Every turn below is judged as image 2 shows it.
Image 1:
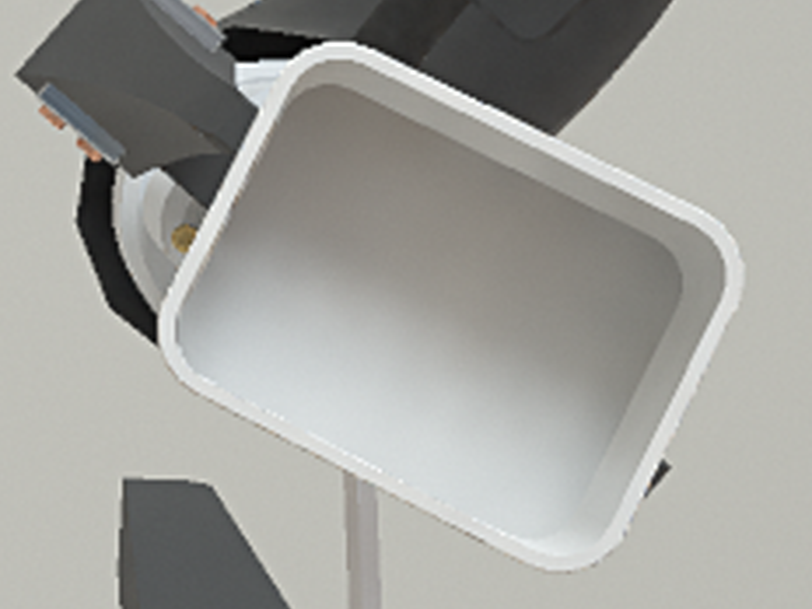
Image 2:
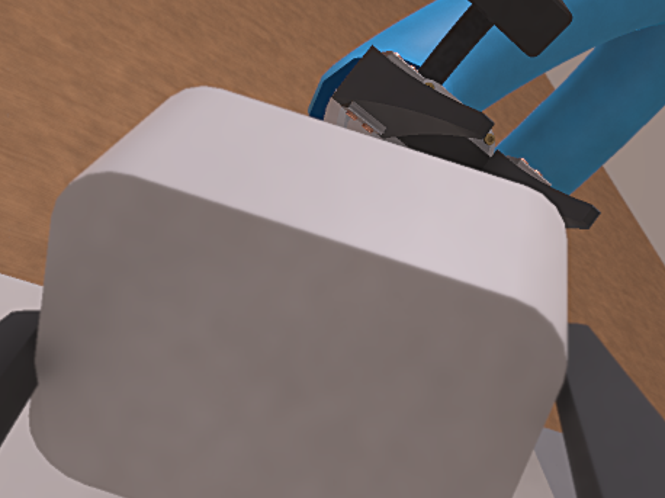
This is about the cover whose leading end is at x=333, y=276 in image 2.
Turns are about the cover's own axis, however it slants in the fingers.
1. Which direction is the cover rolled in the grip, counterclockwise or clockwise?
clockwise
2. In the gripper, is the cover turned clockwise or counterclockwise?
clockwise
